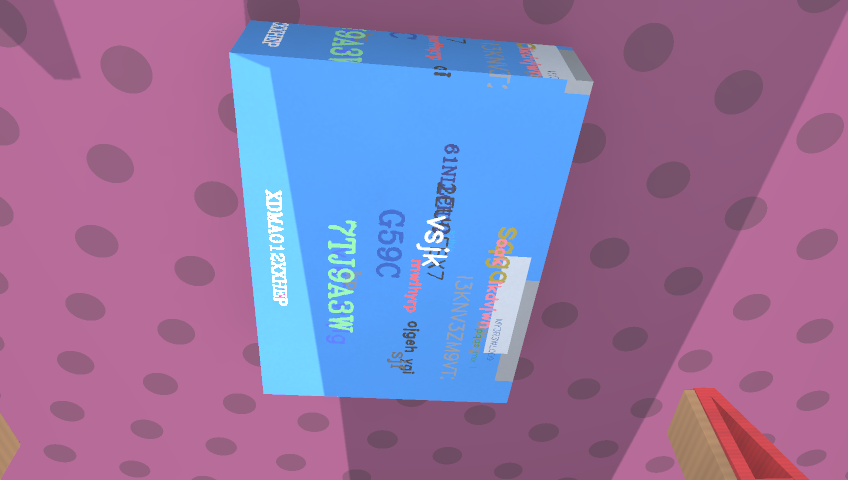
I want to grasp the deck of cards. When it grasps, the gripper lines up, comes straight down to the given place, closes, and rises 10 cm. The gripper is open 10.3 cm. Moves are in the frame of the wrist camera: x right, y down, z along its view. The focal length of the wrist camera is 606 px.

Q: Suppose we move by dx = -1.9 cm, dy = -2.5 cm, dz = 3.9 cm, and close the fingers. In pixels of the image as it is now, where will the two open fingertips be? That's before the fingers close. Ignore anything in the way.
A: [43, 254] and [515, 249]

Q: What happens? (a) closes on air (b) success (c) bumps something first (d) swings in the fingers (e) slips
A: c

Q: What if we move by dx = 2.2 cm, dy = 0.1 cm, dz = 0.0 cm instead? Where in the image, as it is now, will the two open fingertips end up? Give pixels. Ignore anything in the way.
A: [155, 428] and [816, 417]

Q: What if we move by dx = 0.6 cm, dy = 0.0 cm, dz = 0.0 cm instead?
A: [48, 421] and [713, 410]

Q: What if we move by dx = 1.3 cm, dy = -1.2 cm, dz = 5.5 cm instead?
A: [216, 304] and [635, 299]

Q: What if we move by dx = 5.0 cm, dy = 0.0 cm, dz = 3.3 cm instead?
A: [357, 374] and [845, 367]
